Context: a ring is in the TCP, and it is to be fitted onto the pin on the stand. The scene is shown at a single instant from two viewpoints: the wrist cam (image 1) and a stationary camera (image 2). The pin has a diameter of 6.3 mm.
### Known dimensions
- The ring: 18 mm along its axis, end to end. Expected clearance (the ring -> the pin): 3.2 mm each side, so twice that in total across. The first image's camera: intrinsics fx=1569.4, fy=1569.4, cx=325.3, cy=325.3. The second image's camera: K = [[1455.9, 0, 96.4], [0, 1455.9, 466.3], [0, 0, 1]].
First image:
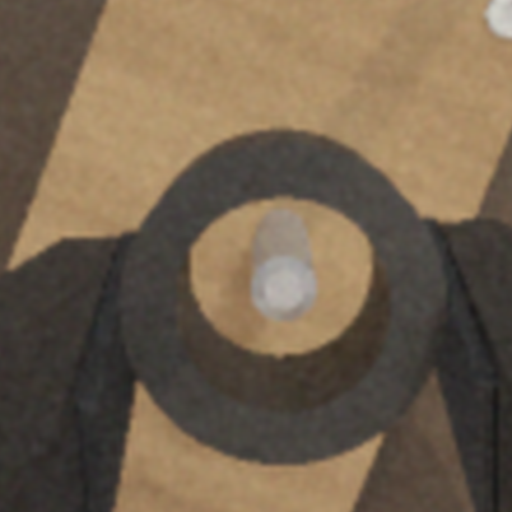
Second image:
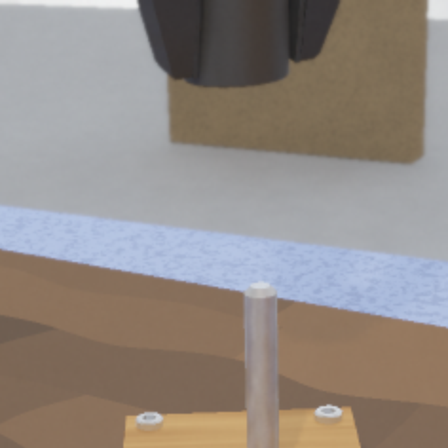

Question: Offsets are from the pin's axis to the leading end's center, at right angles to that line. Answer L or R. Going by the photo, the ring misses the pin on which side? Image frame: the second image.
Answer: L
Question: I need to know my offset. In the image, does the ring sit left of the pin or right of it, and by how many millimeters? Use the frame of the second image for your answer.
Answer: Left of it, 3.6 mm
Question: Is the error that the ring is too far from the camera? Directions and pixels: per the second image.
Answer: Yes
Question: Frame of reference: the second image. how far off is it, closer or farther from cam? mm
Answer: farther, 6.9 mm
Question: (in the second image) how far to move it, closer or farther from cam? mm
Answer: closer, 6.9 mm
